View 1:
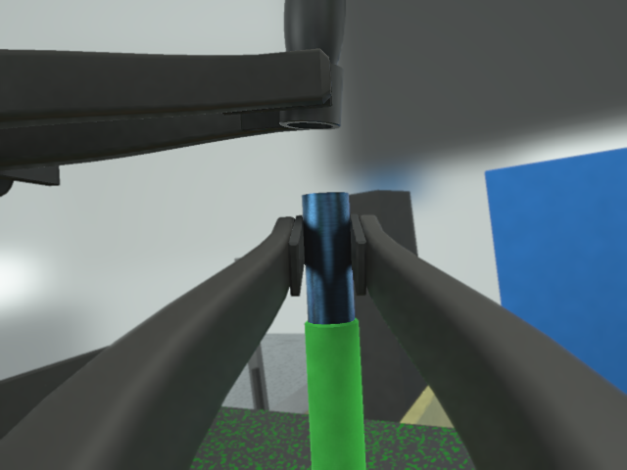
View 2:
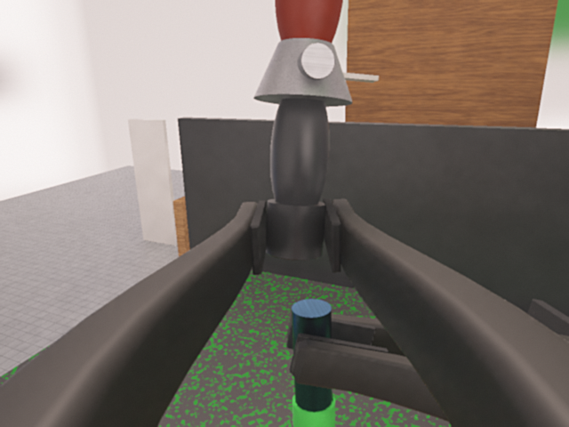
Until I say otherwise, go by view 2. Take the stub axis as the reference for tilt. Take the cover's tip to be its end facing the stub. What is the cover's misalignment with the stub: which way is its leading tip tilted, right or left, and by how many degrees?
Left, 5.1 degrees

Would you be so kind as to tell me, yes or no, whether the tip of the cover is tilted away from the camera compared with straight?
No

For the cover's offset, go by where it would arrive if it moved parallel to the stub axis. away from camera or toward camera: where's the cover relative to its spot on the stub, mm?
toward camera, 4 mm

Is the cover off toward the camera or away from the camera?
toward the camera

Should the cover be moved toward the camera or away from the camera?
away from the camera

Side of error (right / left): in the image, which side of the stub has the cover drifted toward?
Left
